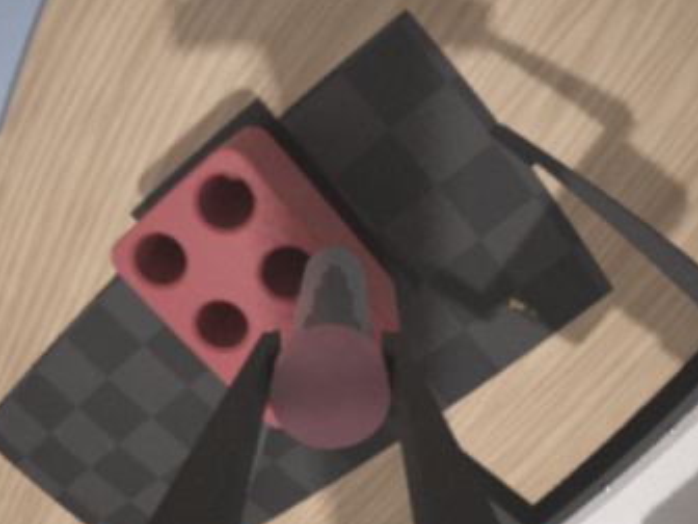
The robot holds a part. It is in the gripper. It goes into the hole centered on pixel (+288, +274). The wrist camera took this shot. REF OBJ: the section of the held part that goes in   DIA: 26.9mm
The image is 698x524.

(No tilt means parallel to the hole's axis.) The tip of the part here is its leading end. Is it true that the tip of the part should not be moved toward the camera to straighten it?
No
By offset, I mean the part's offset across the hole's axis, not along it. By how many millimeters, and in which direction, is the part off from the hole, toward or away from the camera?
7 mm toward the camera
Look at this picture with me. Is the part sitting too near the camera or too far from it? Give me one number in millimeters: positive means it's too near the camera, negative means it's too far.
+7 mm
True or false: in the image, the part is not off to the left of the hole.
True
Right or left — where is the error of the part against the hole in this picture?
Right
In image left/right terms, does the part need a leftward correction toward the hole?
Yes
